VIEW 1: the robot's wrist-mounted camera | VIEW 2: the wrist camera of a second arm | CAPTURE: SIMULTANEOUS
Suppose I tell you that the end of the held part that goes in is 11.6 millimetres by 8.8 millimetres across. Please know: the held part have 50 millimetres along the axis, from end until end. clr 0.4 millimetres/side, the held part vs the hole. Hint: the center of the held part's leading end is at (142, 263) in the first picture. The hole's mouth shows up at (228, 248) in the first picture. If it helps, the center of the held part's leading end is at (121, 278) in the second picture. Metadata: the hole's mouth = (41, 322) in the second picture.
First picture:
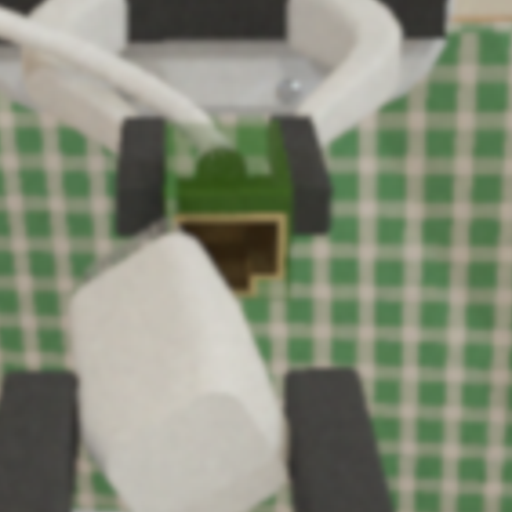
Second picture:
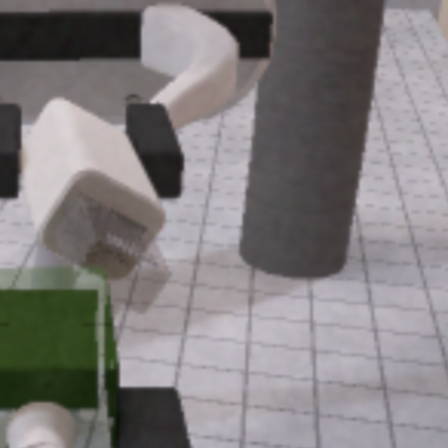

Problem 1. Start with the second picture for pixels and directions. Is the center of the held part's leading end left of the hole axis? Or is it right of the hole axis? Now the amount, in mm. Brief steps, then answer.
Tip at (121, 278), hole at (41, 322)
Gap along the axis ≈ 8.7 mm
Pushed straight in, it lands at (125, 306)
Its miss has a component of 85.6 px right
Scale that way ≈ 8.31 px/mm
Offset = 85.6 / 8.31 = 10.3 mm
Answer: Right, 10.3 mm
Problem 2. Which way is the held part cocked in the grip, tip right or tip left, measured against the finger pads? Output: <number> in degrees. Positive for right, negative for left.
6
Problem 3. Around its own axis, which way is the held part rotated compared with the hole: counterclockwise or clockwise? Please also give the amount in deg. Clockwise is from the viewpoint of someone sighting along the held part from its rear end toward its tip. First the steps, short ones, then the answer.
Across its tip, its midline runs from (102, 305) to (140, 250)
Matched to the hole, that would run from (119, 308) to (122, 247)
So it's rolled about 31° counterclockwise
Answer: Counterclockwise, 31 deg
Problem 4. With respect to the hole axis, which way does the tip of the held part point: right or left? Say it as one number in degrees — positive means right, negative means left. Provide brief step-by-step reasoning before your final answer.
Tip at (121, 278)
30 mm back along its center line: (86, 186)
If it were straight, that would be at (108, 199)
The difference has a component of 20.7 px left
At about 6.7 px/mm, that's 20.7 / 6.7 = 3.1 mm
Its rear end leans asin(3.1 / 30) = 6° that way, so its tip points right
Answer: 6
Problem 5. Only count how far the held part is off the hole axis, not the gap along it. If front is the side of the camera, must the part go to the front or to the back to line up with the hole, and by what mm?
To the back, 1.1 mm.
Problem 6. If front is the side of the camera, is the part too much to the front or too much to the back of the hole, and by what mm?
Too much to the front, 1.1 mm.
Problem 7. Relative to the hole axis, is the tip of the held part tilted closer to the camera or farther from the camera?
Farther
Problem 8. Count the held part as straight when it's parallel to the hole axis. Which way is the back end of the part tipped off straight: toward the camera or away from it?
The back end is tipped toward the camera.
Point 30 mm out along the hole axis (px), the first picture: (238, 366)
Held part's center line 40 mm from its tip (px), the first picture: (182, 417)
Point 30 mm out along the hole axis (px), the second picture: (40, 233)
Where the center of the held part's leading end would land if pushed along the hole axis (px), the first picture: (143, 233)
